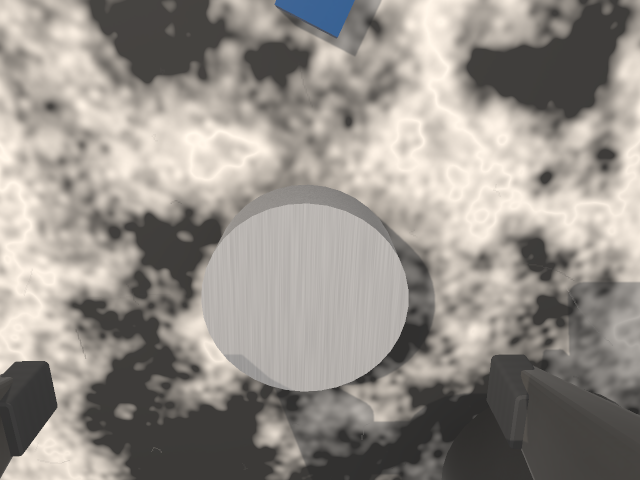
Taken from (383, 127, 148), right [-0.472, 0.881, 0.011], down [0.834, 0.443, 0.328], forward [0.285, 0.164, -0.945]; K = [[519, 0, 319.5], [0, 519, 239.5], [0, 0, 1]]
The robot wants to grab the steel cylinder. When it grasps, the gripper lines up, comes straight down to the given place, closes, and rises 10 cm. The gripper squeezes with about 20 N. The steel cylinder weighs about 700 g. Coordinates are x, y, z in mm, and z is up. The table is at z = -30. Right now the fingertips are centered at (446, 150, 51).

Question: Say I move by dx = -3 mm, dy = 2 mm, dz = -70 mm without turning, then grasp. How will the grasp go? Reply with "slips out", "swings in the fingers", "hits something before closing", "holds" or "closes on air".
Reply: holds

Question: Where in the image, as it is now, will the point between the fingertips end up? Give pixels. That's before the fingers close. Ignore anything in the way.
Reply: (297, 257)

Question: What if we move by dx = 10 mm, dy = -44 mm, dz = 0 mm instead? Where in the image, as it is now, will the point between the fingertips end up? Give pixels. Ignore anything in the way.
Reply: (60, 335)
